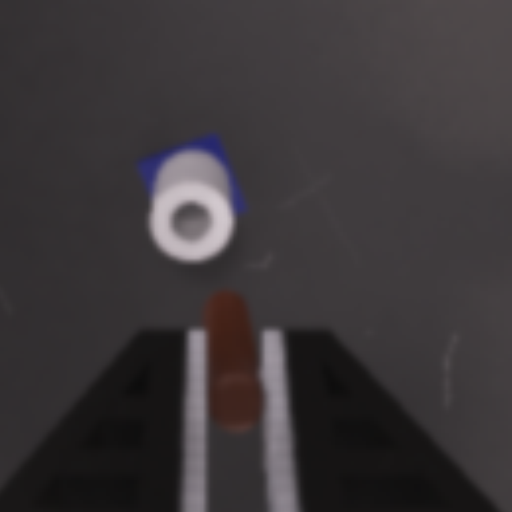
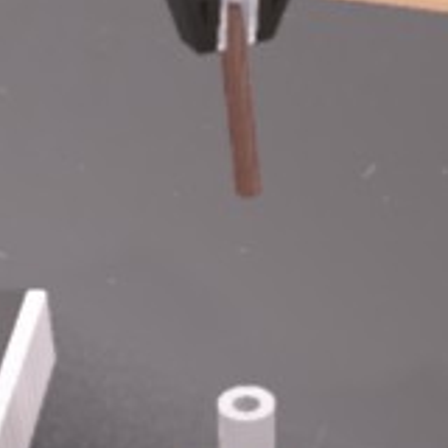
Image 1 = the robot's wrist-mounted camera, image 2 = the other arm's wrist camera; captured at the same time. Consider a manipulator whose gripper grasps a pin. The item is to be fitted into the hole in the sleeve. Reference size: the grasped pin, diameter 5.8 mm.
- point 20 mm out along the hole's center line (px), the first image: [190, 261]
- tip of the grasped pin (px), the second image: [249, 194]

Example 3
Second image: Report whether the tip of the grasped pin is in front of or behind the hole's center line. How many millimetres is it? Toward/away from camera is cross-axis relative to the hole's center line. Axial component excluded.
6.9 mm behind

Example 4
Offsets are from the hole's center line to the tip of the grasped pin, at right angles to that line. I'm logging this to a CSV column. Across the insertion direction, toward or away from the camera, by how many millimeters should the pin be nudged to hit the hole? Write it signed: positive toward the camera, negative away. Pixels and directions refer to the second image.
6.9
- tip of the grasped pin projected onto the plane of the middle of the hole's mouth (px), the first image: [220, 193]
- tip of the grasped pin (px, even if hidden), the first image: [225, 311]
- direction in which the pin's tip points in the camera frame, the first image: [-0.01, -0.25, 0.97]
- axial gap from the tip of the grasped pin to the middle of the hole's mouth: 52.8 mm
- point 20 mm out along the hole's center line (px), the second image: [244, 333]
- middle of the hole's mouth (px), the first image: [191, 222]
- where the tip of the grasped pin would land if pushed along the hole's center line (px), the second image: [252, 387]
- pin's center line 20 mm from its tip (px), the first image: [229, 347]
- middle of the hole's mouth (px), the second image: [246, 403]

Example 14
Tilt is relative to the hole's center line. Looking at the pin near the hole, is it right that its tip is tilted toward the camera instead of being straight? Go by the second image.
Yes

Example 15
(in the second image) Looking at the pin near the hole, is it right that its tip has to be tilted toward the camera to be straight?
No
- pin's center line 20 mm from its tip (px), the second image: [239, 107]
